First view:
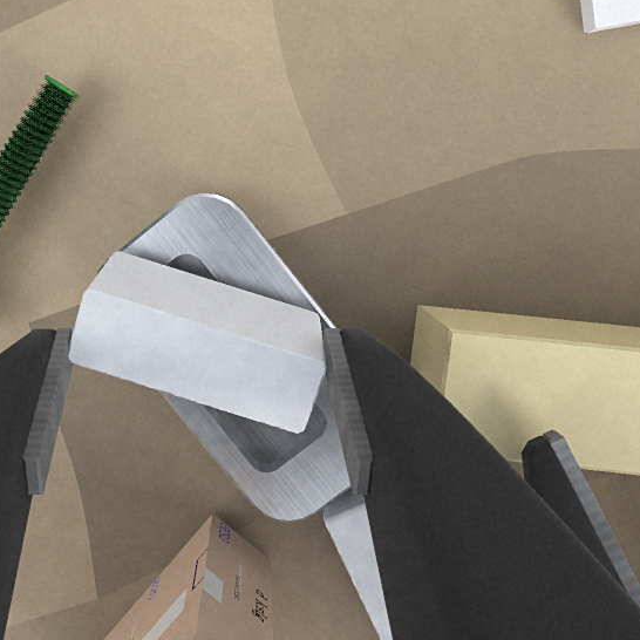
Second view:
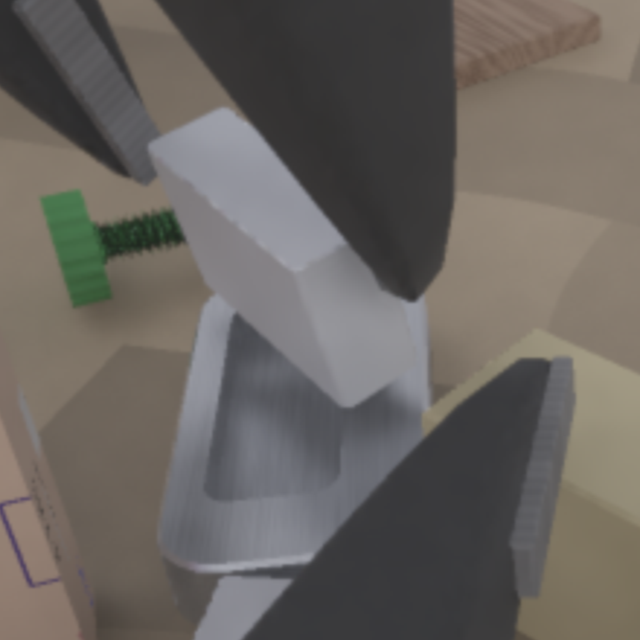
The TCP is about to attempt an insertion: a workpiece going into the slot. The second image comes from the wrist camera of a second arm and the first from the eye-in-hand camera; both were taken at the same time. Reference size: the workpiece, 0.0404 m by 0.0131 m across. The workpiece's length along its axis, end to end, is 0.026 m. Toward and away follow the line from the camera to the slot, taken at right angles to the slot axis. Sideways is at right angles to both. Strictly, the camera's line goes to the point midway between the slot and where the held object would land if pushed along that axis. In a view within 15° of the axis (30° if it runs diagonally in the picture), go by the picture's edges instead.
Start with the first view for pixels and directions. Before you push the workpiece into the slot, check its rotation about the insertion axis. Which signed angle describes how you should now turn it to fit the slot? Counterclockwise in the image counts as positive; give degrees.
-34°
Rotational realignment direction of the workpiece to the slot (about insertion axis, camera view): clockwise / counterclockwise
clockwise
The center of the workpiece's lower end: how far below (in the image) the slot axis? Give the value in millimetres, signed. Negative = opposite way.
-10.6
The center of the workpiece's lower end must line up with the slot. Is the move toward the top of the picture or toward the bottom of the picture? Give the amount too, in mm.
Down, 10.6 mm
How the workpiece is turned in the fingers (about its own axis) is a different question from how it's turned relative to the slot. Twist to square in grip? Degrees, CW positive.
-17°
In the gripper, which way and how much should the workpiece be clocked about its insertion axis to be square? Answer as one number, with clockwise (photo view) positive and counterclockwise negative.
-17°
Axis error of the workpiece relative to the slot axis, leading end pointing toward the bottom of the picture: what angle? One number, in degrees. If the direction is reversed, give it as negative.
-9
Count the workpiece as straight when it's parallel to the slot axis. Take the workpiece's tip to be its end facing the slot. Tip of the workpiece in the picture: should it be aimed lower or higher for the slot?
lower
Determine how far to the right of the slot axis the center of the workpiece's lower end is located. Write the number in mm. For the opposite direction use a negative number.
-3.5
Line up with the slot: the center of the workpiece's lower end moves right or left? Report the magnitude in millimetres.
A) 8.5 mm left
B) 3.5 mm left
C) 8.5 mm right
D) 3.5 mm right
D
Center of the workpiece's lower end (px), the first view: (207, 313)
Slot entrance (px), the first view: (226, 364)
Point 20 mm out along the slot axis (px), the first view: (222, 387)
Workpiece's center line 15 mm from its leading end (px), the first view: (201, 339)
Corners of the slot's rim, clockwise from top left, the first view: (119, 302), (189, 246), (334, 426), (263, 479)
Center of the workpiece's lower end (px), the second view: (309, 320)
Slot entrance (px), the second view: (281, 390)
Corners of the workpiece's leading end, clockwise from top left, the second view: (202, 282), (276, 241), (423, 362), (346, 412)
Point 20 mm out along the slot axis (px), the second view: (258, 277)
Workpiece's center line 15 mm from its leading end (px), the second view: (280, 245)
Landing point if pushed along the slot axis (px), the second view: (313, 344)
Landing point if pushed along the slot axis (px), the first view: (209, 310)
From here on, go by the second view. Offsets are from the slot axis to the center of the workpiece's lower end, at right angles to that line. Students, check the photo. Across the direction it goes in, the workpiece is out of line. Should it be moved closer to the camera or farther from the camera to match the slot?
Closer
